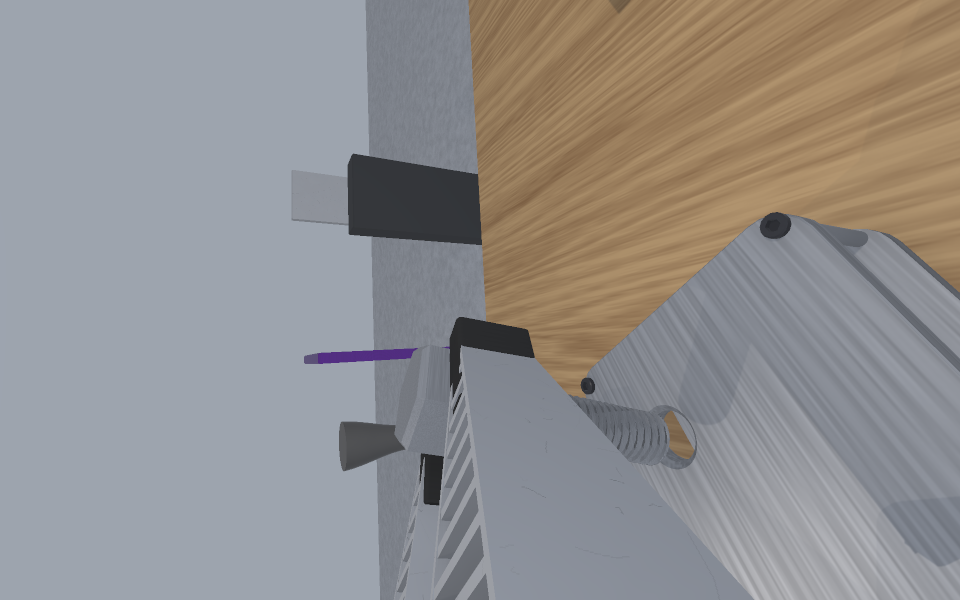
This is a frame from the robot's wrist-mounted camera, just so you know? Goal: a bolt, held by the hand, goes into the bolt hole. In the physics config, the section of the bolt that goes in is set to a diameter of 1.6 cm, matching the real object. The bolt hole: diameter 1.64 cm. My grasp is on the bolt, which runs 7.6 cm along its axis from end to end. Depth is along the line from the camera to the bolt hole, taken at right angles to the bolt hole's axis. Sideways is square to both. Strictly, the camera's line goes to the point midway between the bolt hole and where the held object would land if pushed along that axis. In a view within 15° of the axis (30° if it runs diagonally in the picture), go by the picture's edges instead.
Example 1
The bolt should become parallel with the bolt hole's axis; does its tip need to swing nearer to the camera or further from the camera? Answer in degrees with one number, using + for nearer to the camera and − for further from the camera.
-3
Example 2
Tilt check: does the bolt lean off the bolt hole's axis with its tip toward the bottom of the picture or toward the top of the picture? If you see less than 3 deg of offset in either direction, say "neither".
Down
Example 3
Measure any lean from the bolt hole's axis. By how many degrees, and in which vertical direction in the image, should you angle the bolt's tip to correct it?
17° up
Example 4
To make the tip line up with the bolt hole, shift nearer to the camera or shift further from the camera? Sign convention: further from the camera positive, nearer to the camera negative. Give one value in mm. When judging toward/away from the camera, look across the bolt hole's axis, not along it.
6
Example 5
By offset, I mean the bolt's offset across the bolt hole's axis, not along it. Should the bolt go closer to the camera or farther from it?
Farther
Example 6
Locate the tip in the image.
(651, 438)
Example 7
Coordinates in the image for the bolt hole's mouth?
(668, 436)
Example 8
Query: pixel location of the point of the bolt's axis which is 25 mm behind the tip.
(581, 425)
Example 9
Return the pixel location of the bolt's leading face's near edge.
(669, 434)
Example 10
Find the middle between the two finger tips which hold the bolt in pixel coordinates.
(471, 377)
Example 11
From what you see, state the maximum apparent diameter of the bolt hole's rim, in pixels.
54 px
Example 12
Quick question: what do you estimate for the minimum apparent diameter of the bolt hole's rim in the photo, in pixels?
39 px
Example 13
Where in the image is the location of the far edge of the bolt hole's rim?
(650, 440)
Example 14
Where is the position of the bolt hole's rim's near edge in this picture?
(689, 432)
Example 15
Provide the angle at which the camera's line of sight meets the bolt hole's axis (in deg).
41 deg
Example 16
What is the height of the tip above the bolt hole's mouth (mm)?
14 mm
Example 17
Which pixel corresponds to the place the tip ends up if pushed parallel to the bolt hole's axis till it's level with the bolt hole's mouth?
(682, 432)
